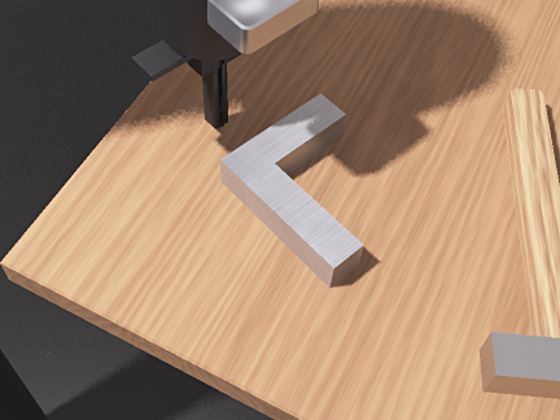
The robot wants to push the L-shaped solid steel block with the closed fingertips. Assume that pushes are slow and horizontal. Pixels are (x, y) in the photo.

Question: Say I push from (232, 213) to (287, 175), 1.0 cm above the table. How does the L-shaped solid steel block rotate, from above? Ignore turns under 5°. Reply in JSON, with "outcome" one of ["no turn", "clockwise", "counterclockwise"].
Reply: {"outcome": "clockwise"}
